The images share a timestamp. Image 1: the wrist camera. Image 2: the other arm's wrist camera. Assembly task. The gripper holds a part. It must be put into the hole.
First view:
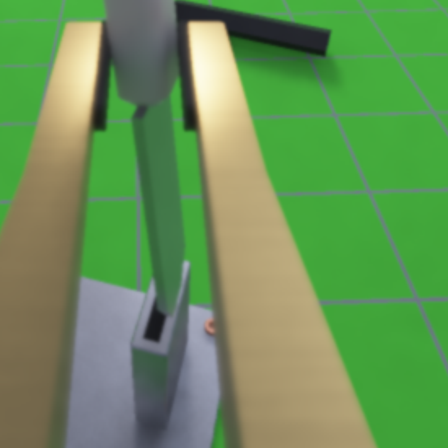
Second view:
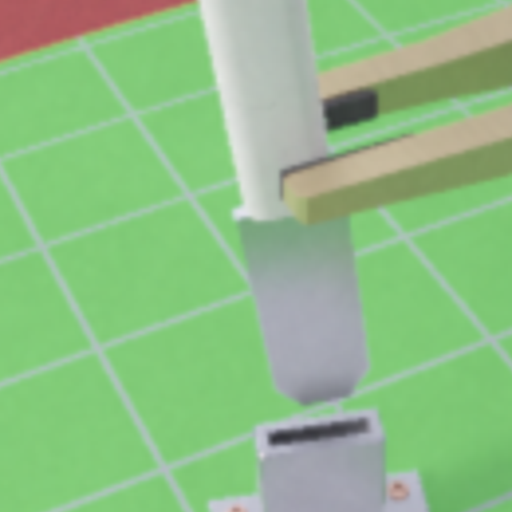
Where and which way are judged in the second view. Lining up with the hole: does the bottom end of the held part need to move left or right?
Left
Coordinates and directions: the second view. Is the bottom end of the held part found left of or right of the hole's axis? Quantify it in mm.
1.5 mm right
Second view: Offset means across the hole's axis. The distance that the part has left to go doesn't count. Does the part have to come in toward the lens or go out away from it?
in
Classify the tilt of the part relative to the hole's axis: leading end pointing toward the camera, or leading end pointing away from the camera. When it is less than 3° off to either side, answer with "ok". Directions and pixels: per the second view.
Away
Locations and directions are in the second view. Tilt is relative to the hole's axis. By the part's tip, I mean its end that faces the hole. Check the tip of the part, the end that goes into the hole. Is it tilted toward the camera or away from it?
Away from it
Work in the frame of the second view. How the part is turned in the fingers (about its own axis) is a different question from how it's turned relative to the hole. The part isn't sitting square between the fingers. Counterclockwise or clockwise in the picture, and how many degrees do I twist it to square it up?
Counterclockwise, 16°
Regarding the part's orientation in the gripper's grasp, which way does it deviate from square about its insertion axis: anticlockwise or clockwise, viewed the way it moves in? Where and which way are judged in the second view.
Clockwise
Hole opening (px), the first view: (162, 300)
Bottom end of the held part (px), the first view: (175, 300)
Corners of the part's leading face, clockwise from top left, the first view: (177, 284), (181, 284), (173, 317), (168, 316)
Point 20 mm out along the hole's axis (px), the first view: (161, 247)
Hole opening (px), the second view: (319, 431)
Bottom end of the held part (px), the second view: (326, 399)
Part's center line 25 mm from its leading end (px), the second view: (311, 319)
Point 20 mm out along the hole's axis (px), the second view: (316, 360)
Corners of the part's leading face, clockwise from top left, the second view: (302, 402), (348, 391), (349, 396), (303, 406)
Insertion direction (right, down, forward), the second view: [0.03, 0.69, 0.72]
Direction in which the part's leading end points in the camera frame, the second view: [0.11, 0.59, 0.80]
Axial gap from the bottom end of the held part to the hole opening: 5.0 mm
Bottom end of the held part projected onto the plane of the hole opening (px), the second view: (326, 416)
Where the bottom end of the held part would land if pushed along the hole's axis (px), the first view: (175, 312)
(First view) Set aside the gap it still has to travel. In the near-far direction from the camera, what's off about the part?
It's too near the camera.
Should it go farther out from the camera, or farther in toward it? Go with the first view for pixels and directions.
Farther out from the camera, 2.9 mm.
